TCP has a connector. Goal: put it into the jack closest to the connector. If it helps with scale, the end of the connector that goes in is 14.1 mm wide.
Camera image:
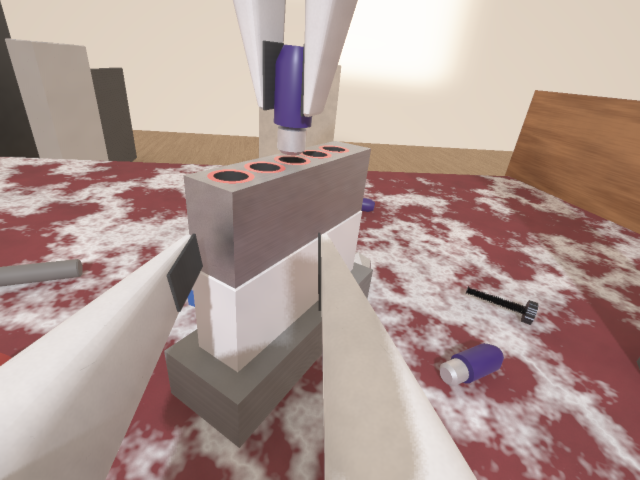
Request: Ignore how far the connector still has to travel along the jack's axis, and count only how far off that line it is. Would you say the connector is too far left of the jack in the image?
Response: Yes
